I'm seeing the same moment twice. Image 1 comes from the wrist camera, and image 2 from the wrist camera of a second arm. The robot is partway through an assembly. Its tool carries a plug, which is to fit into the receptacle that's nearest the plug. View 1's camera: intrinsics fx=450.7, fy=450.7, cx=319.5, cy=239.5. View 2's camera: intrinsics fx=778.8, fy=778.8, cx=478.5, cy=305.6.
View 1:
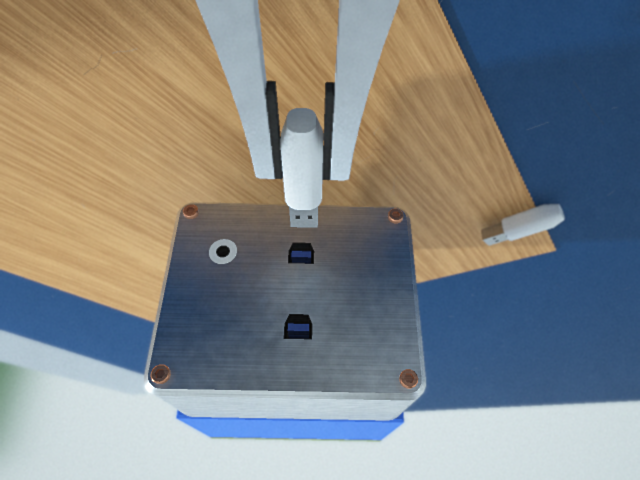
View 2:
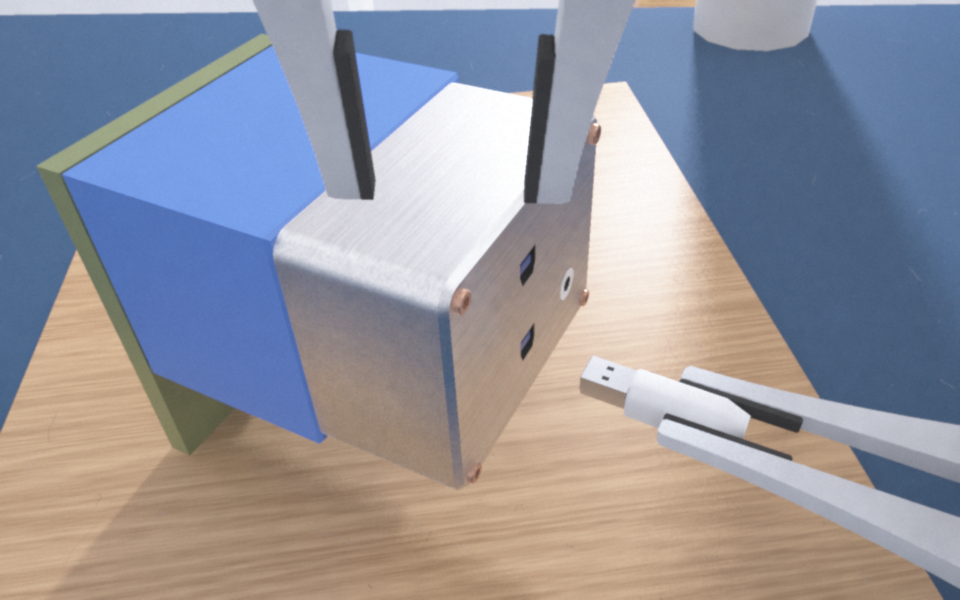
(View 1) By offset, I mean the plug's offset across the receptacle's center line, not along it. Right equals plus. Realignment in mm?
-1.4 mm
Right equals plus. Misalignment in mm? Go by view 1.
1.4 mm
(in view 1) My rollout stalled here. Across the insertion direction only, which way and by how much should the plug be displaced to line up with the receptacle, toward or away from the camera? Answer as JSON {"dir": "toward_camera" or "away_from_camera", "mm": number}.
{"dir": "toward_camera", "mm": 3.4}
